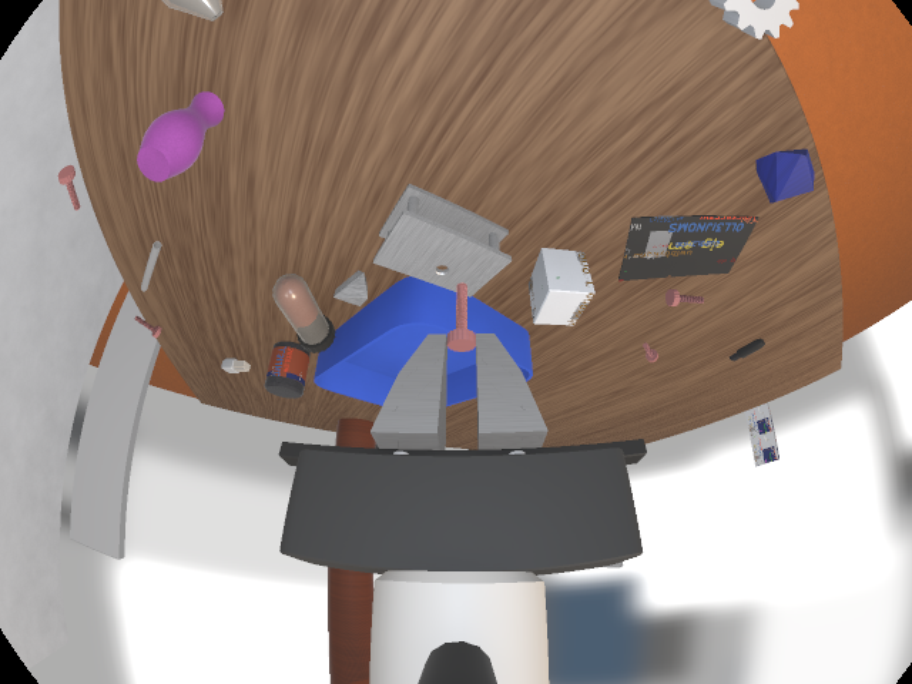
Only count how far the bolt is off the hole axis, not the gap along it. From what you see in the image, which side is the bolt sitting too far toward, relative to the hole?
The right
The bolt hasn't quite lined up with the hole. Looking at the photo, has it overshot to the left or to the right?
It has overshot to the right.
